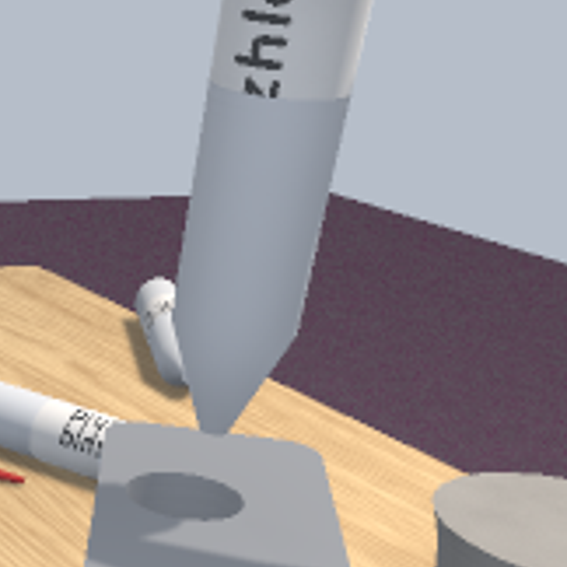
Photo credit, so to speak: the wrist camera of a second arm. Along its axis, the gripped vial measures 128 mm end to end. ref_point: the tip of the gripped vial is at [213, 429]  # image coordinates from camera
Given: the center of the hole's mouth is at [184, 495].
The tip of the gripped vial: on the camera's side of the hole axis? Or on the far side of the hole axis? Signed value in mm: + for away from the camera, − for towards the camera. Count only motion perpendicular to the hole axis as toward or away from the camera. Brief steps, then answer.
Tip at [213, 429], hole at [184, 495]
Gap along the axis ≈ 14.2 mm
Pushed straight in, it lands at [200, 493]
Its miss has a component of 4.5 px away from the camera
Scale that way ≈ 1.81 px/mm
Offset = 4.5 / 1.81 = 2.5 mm
=> +2.5

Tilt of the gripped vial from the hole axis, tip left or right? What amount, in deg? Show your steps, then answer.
Tip at [213, 429]
50 mm back along its center line: [263, 170]
If it were straight, that would be at [265, 166]
The difference has a component of 1.2 px left
At about 5.61 px/mm, that's 1.2 / 5.61 = 0.2 mm
Its top leans asin(0.2 / 50) = 0° that way
=> 0 degrees

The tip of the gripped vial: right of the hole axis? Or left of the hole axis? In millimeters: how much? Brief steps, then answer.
Tip at [213, 429], hole at [184, 495]
Gap along the axis ≈ 14.2 mm
Pushed straight in, it lands at [200, 493]
Its miss has a component of 15.6 px right
Scale that way ≈ 4.81 px/mm
Offset = 15.6 / 4.81 = 3.2 mm
=> right, 3.2 mm
